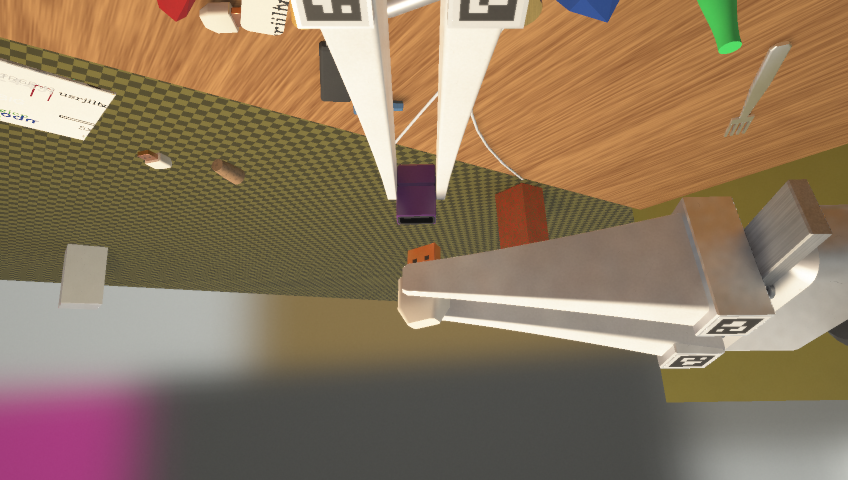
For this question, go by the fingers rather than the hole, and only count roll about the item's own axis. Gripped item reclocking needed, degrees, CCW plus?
-28.9°
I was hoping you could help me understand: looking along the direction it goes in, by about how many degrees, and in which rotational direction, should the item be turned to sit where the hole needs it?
28.9° clockwise
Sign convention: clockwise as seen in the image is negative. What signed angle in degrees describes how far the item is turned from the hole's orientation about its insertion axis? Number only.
28.9
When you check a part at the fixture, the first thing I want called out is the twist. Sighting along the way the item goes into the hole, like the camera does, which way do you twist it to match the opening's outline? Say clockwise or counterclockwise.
clockwise
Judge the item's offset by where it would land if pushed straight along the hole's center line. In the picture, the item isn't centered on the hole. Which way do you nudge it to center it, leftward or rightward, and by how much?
Leftward, 3 mm
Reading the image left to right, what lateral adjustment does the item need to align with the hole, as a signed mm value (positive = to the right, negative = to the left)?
-3 mm
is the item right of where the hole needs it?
yes
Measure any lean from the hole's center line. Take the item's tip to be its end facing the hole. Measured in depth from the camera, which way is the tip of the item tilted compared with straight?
Away from the camera
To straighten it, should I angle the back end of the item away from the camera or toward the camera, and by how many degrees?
Away from the camera, 7.4 degrees
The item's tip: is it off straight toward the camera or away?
Away, by 7.4°.
